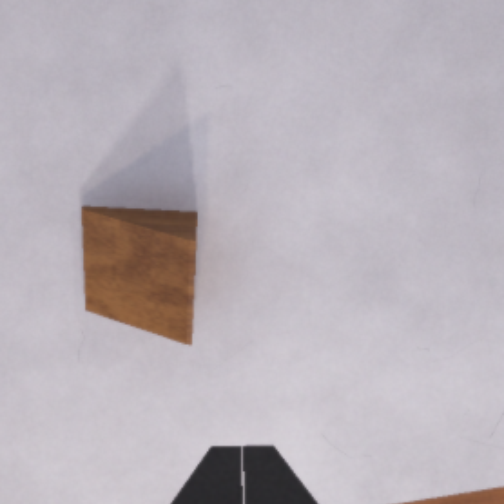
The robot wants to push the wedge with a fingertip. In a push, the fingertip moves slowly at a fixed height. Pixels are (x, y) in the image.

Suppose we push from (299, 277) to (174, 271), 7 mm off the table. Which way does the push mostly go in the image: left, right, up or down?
left

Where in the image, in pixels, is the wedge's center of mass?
(153, 272)

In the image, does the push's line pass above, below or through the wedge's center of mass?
Through it

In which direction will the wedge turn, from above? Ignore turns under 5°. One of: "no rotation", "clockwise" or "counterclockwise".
no rotation
